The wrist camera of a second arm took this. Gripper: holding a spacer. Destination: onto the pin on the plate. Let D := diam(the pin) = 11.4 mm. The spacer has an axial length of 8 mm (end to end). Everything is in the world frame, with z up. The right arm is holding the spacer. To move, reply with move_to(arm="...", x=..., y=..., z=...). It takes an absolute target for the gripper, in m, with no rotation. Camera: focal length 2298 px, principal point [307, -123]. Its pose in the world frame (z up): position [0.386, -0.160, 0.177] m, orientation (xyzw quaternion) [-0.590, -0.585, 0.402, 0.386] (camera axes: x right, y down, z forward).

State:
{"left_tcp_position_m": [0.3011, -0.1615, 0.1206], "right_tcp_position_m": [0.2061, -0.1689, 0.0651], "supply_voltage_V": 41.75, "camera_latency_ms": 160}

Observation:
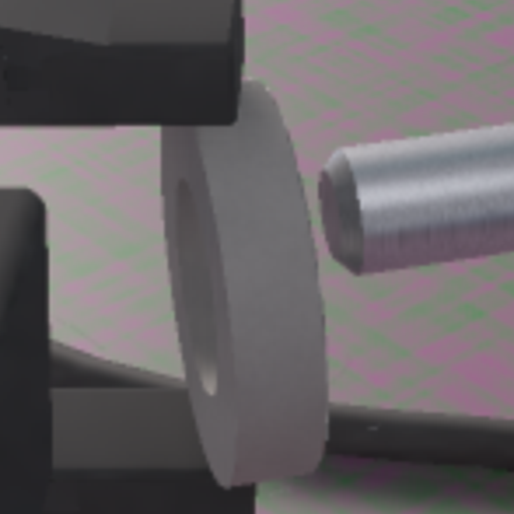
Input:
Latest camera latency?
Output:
160 ms
